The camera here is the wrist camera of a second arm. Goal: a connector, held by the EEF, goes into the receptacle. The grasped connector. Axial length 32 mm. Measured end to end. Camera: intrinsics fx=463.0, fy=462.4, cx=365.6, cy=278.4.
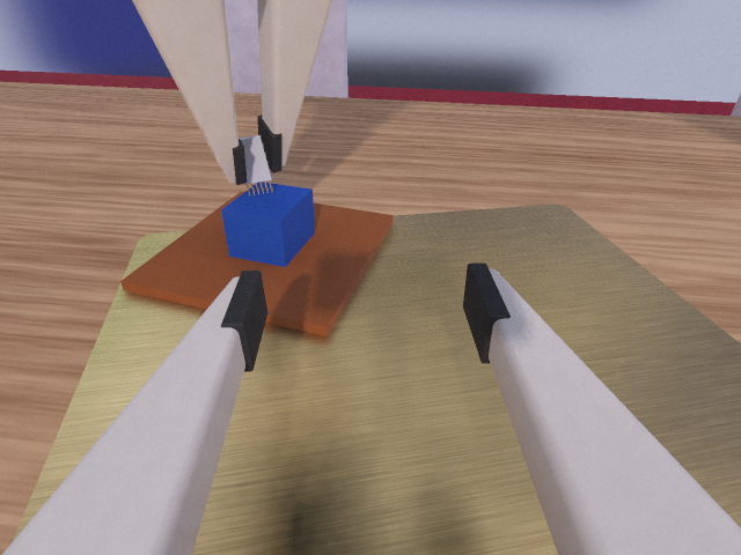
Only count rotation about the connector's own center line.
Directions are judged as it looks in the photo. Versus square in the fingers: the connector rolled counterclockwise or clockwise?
Clockwise
